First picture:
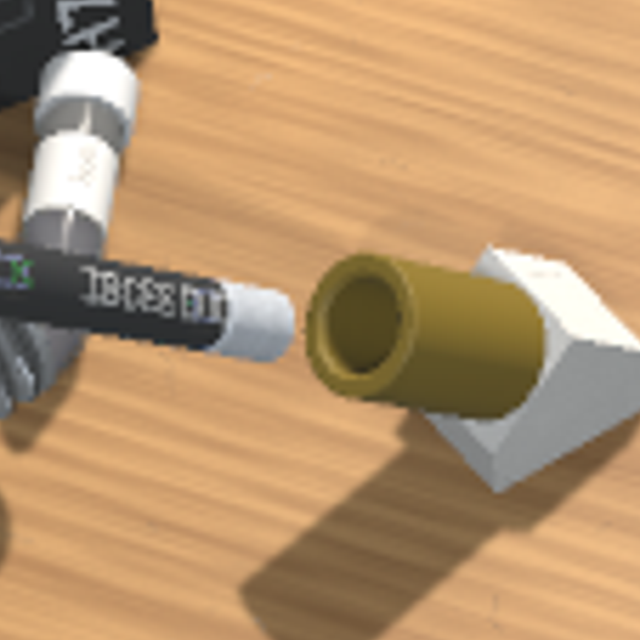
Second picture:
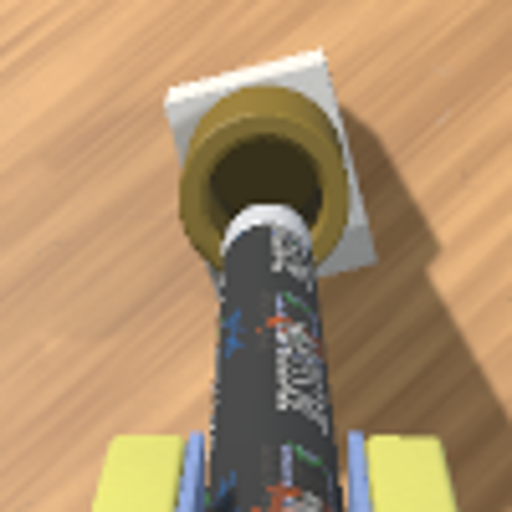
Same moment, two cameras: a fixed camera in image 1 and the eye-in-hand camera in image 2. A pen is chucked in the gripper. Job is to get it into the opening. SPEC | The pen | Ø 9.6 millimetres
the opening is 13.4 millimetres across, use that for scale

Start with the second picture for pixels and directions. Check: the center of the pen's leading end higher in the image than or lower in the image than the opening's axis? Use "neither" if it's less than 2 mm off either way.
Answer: Lower
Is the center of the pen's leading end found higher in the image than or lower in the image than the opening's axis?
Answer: Lower
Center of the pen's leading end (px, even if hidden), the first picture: [273, 327]
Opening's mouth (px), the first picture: [358, 325]
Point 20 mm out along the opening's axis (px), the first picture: [258, 305]
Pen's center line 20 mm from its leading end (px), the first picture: [169, 308]
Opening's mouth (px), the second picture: [264, 198]
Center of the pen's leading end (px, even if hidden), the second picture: [267, 246]
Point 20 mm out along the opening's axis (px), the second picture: [263, 228]
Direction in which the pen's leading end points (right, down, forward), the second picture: [0.00, 0.02, 1.00]
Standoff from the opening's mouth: 14.6 mm
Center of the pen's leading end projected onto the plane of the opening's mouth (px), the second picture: [268, 224]
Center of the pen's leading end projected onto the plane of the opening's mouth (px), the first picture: [345, 340]
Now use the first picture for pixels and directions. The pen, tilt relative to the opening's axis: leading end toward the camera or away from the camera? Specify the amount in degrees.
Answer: 0°
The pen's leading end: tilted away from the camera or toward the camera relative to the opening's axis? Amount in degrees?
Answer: 0°
